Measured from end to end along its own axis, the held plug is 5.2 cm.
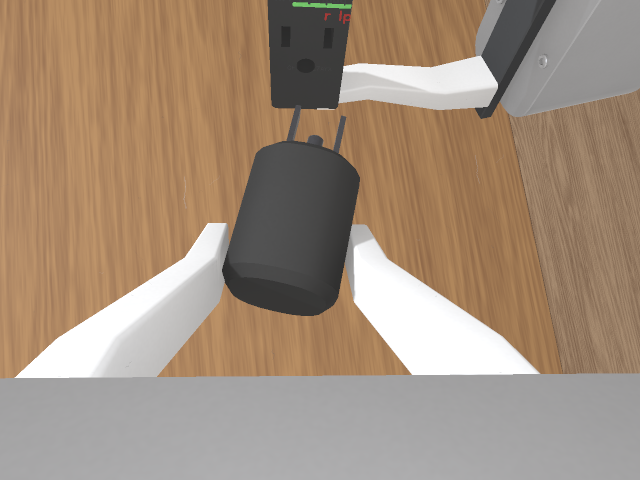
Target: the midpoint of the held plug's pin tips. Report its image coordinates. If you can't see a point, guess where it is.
(318, 127)
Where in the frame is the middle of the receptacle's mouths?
(306, 51)
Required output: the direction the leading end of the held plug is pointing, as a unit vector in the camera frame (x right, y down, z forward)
[0.19, -0.90, 0.38]
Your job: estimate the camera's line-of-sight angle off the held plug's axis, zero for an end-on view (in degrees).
55
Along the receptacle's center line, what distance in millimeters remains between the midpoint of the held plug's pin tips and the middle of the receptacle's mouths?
26.0 mm
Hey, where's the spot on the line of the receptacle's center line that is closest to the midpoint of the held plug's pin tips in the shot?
(307, 118)
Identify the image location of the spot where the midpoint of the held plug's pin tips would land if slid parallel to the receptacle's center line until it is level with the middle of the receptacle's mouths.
(316, 61)
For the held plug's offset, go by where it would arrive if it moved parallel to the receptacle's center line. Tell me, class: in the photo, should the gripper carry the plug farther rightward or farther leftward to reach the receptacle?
It should carry it farther leftward.
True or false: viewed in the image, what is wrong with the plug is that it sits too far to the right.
True
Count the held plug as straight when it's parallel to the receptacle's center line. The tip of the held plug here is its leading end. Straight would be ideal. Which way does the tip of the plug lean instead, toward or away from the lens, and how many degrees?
Toward the lens, 3°
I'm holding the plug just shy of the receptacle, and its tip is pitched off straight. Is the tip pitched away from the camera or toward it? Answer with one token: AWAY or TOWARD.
TOWARD
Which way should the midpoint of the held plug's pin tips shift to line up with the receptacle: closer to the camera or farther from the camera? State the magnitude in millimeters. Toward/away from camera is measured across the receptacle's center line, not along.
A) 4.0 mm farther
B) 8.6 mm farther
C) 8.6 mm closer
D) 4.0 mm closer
D
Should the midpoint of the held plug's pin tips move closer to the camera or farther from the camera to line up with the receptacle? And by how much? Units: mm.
4.0 mm closer
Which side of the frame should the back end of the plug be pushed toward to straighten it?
Right
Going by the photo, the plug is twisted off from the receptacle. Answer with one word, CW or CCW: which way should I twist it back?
CCW
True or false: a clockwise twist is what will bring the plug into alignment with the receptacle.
False
